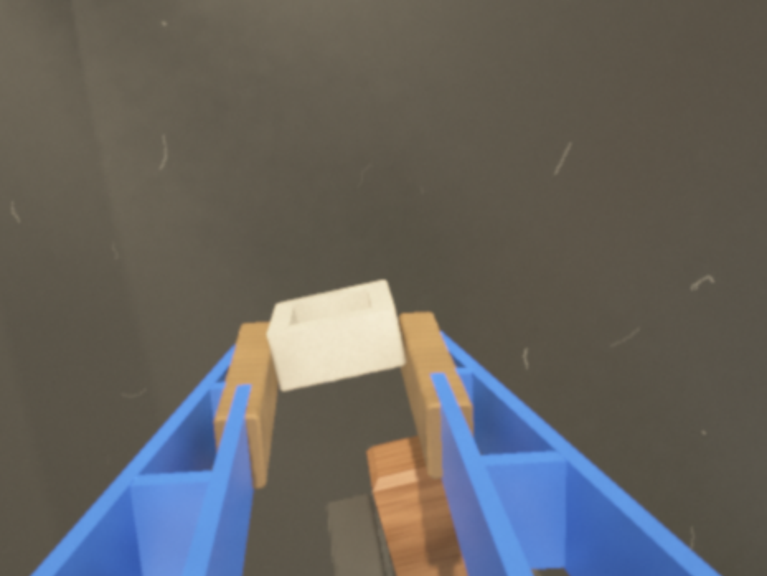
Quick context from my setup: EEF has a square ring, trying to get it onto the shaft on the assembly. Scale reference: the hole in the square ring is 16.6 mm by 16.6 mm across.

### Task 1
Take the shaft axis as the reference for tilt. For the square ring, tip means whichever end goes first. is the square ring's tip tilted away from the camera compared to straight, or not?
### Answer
no
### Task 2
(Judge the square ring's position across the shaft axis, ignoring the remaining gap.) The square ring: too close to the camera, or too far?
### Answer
Too close
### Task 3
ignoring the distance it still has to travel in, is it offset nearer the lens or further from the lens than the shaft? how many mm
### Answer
nearer the lens, 2.1 mm
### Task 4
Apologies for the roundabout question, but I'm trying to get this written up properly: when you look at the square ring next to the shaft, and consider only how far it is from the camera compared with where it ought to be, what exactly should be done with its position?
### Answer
Move it farther from the camera
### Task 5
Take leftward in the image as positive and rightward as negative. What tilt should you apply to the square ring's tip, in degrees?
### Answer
-2°
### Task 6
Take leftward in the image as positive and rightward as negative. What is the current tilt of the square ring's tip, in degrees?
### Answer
2°
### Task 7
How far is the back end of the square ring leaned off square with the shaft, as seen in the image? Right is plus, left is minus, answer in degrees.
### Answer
2°
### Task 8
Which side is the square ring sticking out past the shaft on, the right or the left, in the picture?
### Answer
left
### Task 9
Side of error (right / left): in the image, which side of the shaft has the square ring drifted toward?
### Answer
Left
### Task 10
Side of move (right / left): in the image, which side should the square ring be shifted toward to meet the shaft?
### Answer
Right
